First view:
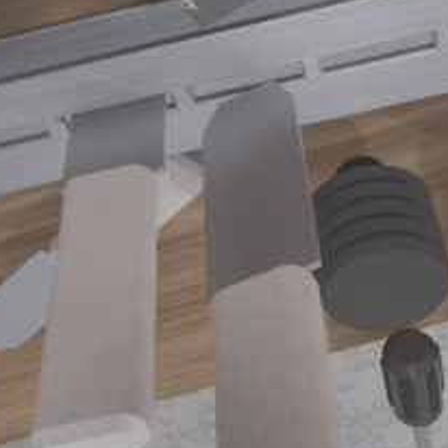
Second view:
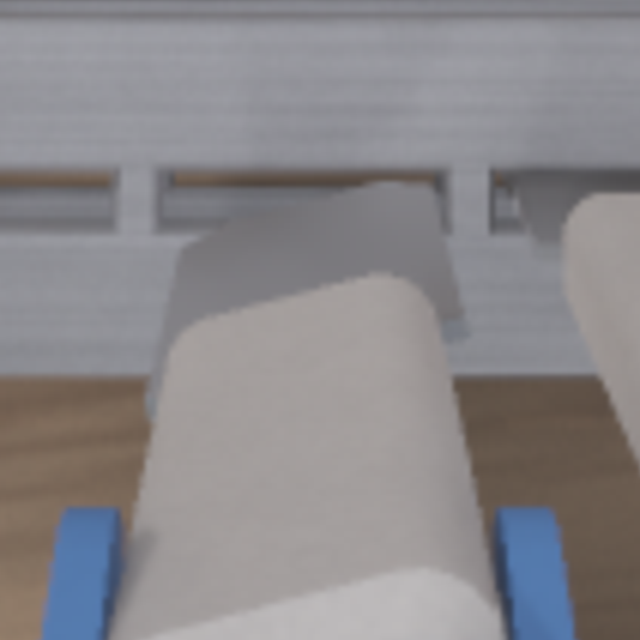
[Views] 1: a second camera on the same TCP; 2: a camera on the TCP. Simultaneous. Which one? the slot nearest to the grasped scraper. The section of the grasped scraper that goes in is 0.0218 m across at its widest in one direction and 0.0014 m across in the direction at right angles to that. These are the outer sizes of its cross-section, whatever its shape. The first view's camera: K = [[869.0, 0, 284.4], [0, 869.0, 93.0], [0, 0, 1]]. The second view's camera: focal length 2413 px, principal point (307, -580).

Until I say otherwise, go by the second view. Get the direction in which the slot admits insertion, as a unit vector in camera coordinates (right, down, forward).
[0.00, 0.12, 0.99]
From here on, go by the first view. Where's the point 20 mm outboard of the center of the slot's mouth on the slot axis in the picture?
(252, 146)
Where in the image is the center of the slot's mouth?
(246, 84)
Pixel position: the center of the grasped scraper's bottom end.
(246, 93)
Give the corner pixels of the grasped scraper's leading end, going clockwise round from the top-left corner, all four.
(218, 104), (272, 80), (273, 82), (220, 106)
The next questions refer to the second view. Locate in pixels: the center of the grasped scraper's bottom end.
(307, 205)
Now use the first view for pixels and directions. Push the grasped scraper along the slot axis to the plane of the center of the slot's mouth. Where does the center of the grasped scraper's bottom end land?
(245, 85)
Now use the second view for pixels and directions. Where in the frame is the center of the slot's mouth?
(303, 200)
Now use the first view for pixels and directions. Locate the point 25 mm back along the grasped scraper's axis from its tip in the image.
(253, 174)
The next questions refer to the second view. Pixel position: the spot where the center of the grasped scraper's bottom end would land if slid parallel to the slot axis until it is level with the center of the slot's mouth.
(307, 198)
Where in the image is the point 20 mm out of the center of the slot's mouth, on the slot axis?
(303, 251)
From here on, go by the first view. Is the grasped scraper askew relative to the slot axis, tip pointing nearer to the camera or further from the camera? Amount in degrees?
0°
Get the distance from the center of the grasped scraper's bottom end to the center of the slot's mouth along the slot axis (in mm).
2.6
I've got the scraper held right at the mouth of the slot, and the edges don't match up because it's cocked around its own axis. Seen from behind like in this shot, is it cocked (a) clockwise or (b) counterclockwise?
b
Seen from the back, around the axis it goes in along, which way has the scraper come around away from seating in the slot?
Counterclockwise
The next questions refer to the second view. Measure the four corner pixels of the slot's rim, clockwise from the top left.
(161, 173), (445, 173), (446, 228), (161, 228)
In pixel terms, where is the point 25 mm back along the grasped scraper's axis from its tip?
(307, 272)
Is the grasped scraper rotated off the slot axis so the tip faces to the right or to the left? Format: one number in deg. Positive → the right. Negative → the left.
0
